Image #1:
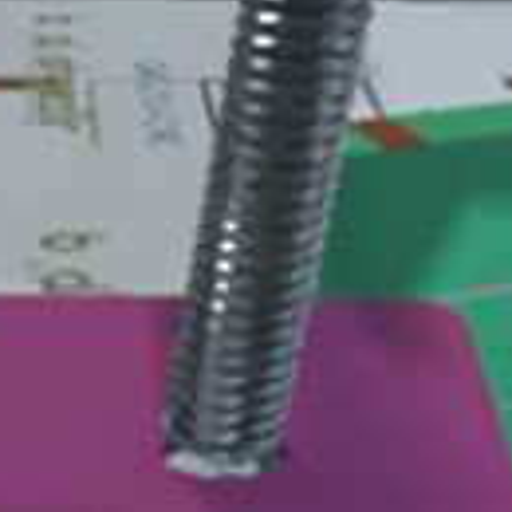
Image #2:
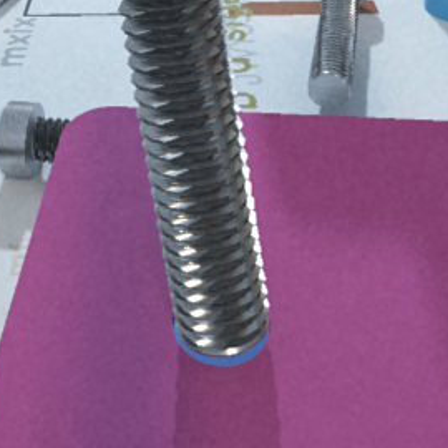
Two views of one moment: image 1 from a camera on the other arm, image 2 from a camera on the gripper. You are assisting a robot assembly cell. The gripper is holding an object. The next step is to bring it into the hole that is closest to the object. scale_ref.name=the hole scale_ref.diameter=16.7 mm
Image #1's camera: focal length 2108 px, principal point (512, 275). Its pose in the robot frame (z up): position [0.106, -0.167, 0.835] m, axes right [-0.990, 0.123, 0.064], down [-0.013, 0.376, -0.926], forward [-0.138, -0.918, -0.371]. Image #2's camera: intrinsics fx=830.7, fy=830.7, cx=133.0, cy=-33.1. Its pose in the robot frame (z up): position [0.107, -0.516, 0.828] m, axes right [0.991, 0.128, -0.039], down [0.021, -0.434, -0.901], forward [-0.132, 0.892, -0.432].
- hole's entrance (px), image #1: (225, 451)
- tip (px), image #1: (221, 430)
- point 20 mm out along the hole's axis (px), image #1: (227, 304)
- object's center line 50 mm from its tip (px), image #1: (290, 86)
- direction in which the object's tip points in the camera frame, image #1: [-0.23, 0.85, 0.47]
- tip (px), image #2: (223, 325)
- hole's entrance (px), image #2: (220, 322)
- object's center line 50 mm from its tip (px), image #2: (178, 53)
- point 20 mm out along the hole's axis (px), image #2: (221, 240)
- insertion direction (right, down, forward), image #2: [0.05, 0.87, 0.49]
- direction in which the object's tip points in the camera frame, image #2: [0.17, 0.95, 0.28]
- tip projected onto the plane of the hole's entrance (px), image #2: (223, 333)
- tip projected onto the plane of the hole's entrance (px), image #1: (221, 444)
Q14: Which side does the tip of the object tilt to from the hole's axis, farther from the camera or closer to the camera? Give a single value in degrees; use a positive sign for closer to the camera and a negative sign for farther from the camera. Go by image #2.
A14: 13
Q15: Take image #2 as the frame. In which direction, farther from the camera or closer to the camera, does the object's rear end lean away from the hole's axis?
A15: farther
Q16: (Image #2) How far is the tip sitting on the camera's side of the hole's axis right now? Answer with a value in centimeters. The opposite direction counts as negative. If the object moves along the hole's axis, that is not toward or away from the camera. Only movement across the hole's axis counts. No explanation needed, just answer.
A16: 0.22
